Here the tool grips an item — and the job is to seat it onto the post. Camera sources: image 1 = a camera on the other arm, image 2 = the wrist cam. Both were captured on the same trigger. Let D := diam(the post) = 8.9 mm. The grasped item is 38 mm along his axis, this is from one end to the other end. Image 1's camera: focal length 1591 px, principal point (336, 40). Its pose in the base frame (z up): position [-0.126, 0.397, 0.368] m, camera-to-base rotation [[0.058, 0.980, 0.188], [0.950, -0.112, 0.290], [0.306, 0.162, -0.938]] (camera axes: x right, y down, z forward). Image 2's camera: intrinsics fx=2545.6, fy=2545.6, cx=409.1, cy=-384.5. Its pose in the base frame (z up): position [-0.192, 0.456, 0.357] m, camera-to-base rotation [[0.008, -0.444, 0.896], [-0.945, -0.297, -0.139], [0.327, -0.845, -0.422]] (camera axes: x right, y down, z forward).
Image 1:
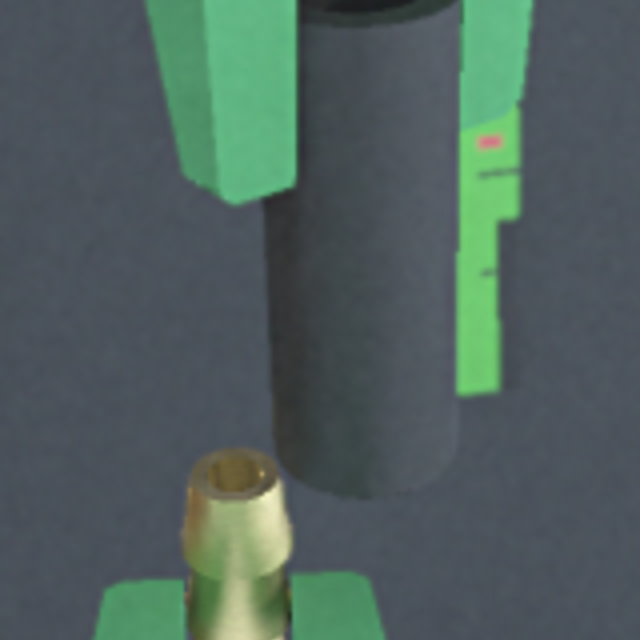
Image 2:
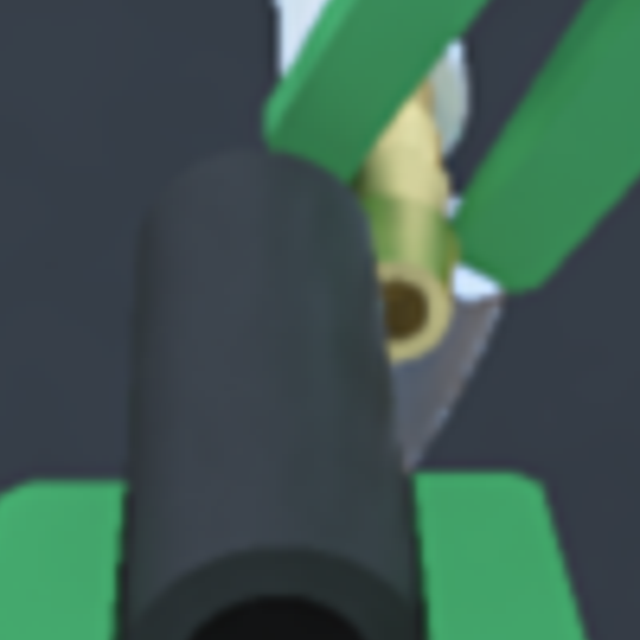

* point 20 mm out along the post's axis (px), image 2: (413, 507)
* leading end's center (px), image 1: (365, 442)
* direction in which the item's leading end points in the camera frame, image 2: [-0.08, -0.28, 0.96]
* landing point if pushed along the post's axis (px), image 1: (365, 470)
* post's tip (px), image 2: (394, 311)
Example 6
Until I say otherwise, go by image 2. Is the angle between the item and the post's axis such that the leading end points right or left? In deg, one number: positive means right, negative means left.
-1
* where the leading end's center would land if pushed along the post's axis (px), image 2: (255, 232)
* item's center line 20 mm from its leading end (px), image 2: (264, 451)
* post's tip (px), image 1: (234, 474)
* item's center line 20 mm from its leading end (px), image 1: (361, 216)
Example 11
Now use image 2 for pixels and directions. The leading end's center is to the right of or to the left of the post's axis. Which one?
left
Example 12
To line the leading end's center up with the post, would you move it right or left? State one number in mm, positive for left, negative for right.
-8.3
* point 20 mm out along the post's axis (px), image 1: (229, 250)
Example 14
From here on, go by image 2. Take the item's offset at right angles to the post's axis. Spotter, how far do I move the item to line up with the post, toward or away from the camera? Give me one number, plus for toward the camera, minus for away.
-6.0 mm
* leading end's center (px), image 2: (255, 254)
